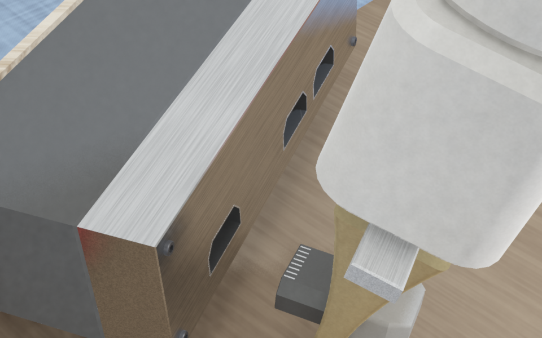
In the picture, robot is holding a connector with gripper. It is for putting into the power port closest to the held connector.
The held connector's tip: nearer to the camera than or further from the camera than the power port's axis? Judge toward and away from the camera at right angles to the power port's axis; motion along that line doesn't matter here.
Further
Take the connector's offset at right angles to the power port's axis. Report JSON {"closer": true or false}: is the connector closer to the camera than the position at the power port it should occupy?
{"closer": false}
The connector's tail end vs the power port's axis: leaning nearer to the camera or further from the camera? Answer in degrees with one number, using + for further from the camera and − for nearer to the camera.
+3
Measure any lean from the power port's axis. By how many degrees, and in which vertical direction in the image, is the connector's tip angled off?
5° up
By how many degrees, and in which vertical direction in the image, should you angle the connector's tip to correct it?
5° down
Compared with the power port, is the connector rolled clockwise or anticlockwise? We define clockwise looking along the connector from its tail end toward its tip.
Clockwise
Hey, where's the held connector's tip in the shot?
x=289, y=271
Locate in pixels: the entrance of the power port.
x=224, y=235
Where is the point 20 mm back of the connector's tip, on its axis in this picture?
x=348, y=292
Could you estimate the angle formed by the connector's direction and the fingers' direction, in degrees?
77
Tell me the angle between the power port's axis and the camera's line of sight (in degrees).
71
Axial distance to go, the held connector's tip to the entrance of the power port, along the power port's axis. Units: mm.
22 mm
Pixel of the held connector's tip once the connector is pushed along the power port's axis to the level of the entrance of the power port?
x=226, y=255
